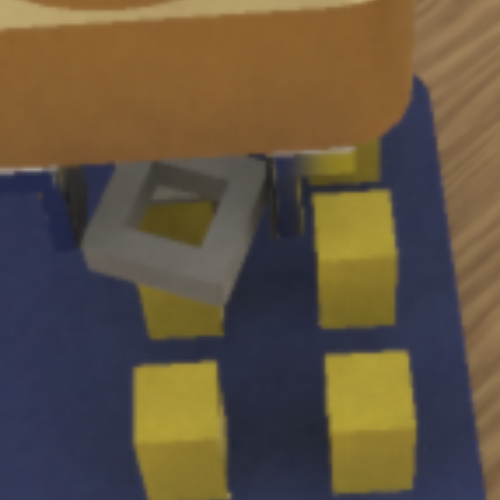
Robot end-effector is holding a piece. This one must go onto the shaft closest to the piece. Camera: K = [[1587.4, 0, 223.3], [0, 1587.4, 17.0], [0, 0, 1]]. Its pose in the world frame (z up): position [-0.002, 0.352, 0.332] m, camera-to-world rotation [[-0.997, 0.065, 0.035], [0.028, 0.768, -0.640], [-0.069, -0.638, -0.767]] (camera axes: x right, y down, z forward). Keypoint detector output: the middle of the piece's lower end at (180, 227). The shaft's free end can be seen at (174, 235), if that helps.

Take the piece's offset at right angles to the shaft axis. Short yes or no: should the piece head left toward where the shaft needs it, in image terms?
Yes
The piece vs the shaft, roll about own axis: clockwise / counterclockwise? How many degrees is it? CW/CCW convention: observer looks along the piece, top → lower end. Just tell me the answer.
21° clockwise
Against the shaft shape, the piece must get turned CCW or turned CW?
CCW
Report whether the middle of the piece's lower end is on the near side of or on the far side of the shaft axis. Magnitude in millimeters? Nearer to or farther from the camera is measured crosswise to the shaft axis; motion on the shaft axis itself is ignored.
0.7 mm to the far side
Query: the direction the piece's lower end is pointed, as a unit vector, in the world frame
[0.00, 0.00, -1.00]
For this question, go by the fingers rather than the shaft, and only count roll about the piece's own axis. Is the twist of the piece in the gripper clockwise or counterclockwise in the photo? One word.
clockwise
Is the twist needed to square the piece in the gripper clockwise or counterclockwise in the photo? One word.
counterclockwise
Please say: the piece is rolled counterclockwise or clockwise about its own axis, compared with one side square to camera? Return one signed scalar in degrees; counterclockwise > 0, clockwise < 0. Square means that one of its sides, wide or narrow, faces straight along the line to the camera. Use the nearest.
-29
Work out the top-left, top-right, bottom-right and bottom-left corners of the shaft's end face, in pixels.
(136, 205), (211, 201), (213, 267), (135, 271)
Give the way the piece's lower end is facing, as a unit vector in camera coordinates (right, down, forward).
[0.07, 0.64, 0.77]
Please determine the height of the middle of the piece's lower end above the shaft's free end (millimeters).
1.8
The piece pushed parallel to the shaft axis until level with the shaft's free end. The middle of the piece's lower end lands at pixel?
(181, 231)
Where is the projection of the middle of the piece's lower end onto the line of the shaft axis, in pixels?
(173, 231)
